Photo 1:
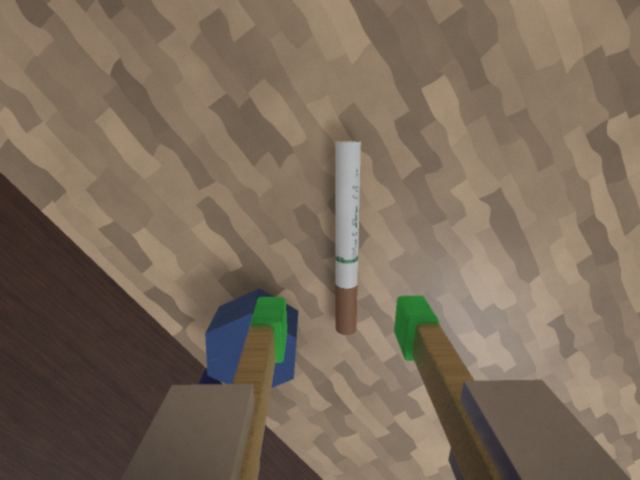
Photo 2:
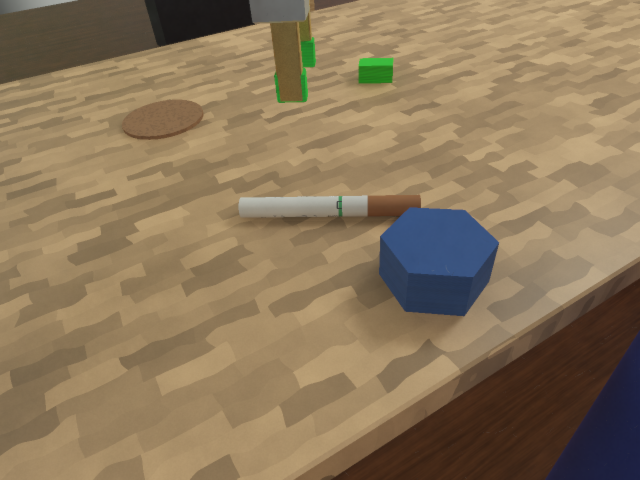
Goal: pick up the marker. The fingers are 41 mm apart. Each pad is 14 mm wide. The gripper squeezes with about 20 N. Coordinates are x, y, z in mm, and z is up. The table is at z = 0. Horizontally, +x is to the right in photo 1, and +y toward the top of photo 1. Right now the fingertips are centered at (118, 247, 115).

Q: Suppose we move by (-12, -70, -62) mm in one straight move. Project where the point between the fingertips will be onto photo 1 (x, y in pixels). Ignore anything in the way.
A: (311, 354)

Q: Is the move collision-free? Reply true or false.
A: true

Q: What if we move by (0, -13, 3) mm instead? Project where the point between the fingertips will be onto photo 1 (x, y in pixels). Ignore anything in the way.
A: (340, 349)

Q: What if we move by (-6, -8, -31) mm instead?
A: (323, 293)

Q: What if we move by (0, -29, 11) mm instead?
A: (341, 397)
